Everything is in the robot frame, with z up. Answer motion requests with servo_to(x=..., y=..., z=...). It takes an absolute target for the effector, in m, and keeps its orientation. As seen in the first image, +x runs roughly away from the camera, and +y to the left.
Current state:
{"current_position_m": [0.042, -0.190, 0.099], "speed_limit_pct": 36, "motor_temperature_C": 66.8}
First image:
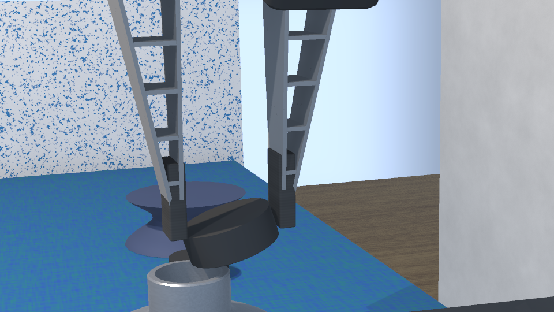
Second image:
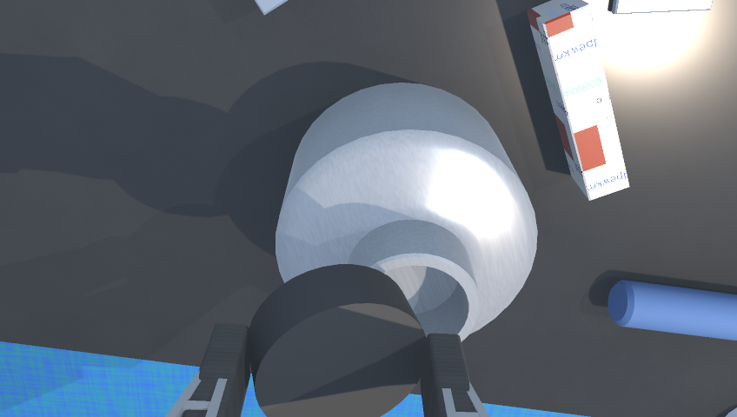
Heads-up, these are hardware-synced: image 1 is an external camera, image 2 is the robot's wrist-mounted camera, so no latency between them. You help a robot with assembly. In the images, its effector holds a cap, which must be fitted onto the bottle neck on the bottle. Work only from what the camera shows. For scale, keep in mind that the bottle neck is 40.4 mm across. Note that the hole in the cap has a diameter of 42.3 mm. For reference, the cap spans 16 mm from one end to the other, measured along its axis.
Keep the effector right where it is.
servo_to(x=0.042, y=-0.190, z=0.099)
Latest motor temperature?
66.8 C
